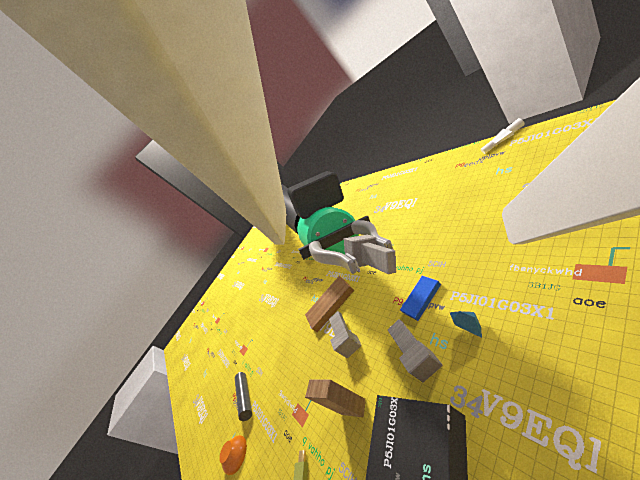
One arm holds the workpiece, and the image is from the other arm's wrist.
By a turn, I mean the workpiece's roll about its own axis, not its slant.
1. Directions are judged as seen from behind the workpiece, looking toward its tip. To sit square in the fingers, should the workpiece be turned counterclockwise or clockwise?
clockwise
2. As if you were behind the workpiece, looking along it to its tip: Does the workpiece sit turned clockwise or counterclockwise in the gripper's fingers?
counterclockwise
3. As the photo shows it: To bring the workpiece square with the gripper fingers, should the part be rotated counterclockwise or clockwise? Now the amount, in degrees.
counterclockwise, 18°
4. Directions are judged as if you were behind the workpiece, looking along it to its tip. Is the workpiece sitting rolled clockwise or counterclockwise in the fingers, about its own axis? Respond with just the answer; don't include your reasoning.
counterclockwise
